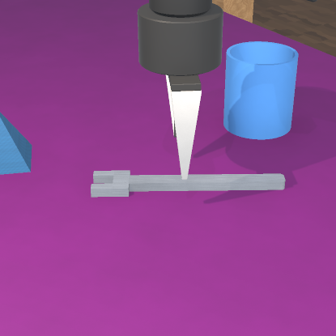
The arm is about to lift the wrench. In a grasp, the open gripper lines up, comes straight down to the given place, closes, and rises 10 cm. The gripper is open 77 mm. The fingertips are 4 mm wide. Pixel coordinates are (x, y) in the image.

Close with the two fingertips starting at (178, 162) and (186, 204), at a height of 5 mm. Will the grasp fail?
No.
